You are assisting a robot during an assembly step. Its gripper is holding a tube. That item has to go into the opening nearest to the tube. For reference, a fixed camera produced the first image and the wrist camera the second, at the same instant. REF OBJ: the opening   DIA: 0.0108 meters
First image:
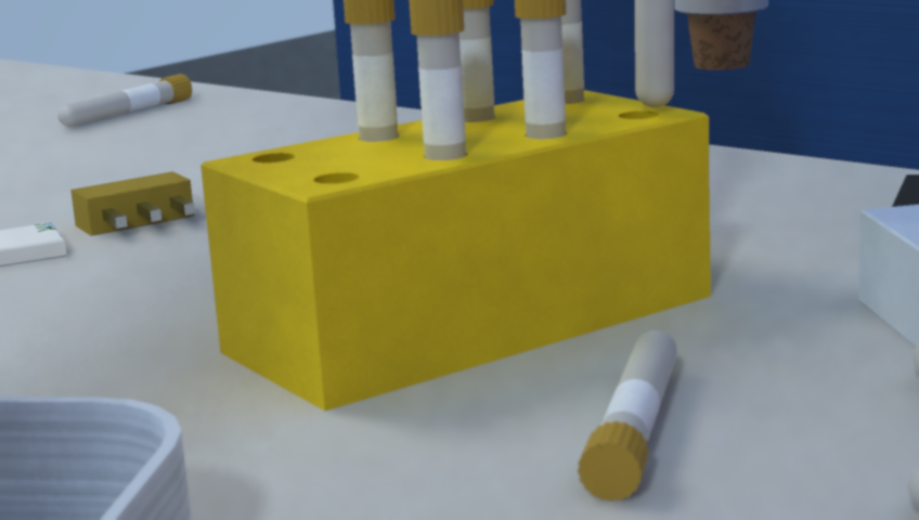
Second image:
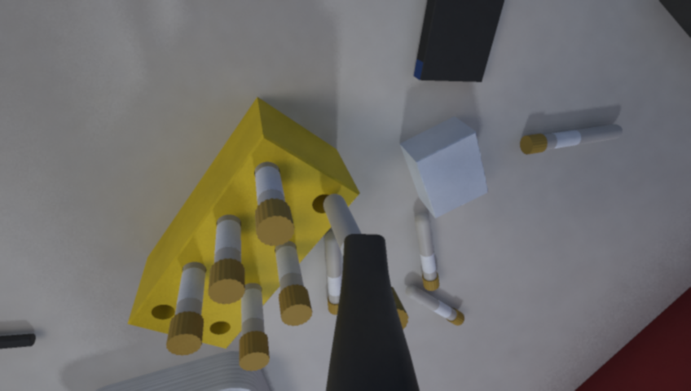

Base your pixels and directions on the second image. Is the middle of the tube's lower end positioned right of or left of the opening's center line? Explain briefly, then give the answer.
Tip at (332, 199), opening at (323, 203)
Gap along the axis ≈ 1.5 mm
Pushed straight in, it lands at (331, 197)
Its miss has a component of 9.6 px right
Scale that way ≈ 2.13 px/mm
Offset = 9.6 / 2.13 = 4.5 mm
Final answer: Right

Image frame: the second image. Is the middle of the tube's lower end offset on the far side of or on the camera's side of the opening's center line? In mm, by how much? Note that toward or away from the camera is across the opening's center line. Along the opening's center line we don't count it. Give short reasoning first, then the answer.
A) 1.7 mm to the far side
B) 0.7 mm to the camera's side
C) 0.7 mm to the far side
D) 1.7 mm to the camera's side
The second image: tip at (332, 199), opening at (323, 203)
The first image: tip at (654, 107), opening at (638, 115)
Let g be the gap along the axis, d the offset away from the second image's camera, and s the offset to the right in the second image
s ≈ 4.5 mm
In the second image it looks -0.6 mm out along the axis: 0.58 g + 0.82 d - 0.02 s = -0.6
In the first image it looks 1.9 mm out along the axis: 0.98 g - 0.2 d + 0.02 s = 1.9
Solving: g = 1.5 mm, d = -1.7 mm
Final answer: D
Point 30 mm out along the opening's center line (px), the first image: (635, 1)
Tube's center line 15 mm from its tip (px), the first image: (654, 51)
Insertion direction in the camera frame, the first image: [0.06, 0.96, 0.29]
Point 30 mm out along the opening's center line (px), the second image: (337, 244)
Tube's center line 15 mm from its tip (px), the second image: (340, 216)
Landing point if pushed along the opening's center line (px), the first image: (654, 112)
